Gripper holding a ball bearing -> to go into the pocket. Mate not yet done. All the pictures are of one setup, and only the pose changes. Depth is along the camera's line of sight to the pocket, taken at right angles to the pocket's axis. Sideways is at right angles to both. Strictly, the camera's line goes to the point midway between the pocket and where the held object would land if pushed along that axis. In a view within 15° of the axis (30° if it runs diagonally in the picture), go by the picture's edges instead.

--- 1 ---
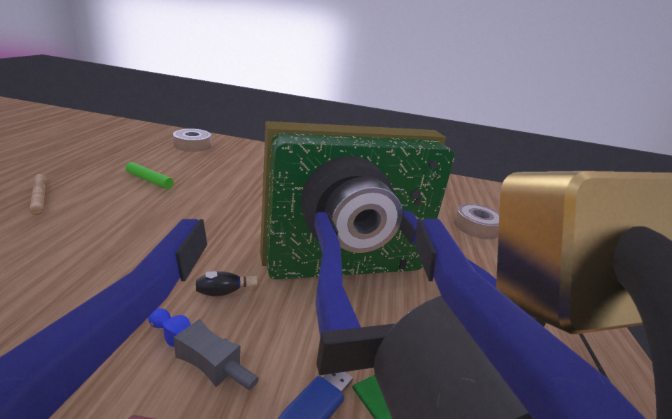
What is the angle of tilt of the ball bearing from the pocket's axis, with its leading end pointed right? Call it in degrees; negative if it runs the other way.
0
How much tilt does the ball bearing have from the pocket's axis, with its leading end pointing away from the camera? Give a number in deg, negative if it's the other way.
0
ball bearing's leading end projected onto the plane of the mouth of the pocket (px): (359, 209)

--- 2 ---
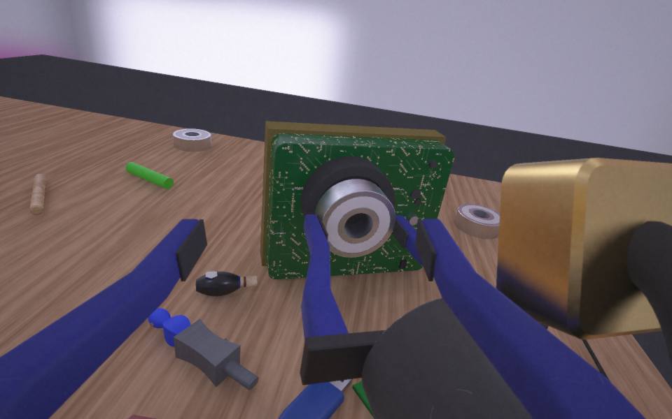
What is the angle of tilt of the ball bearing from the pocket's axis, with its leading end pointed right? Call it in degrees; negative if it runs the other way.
+1
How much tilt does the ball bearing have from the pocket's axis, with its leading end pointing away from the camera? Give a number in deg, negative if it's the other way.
-1
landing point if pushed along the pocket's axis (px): (348, 207)

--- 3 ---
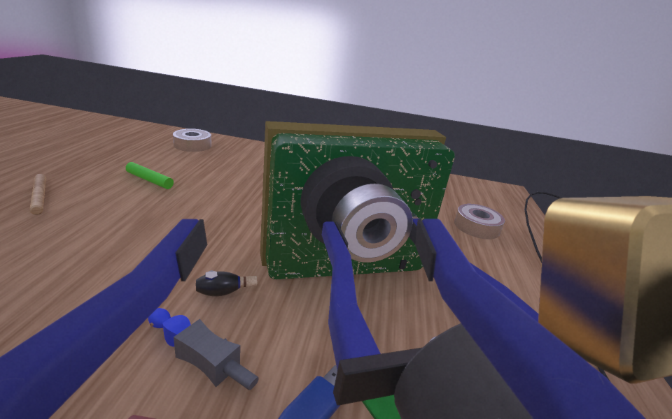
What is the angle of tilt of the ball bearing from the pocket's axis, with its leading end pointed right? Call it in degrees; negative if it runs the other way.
0
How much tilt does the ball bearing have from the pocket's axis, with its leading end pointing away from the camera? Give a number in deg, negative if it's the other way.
-2
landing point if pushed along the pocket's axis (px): (361, 208)

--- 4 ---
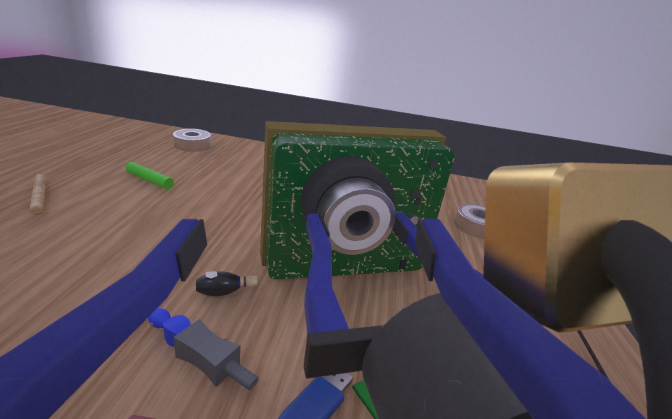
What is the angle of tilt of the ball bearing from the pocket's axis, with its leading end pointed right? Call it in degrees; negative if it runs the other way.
0
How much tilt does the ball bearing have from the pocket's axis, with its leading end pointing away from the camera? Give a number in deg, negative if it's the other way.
0
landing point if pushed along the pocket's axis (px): (351, 209)

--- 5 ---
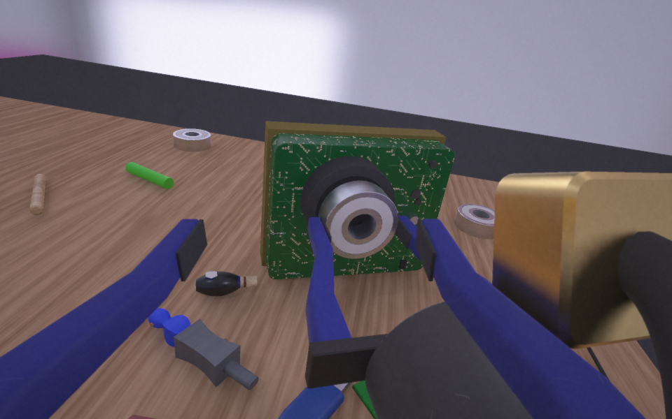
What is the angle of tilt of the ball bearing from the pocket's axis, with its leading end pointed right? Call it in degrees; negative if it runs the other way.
0
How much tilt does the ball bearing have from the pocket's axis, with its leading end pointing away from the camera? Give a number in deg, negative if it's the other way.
0
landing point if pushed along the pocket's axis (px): (351, 209)
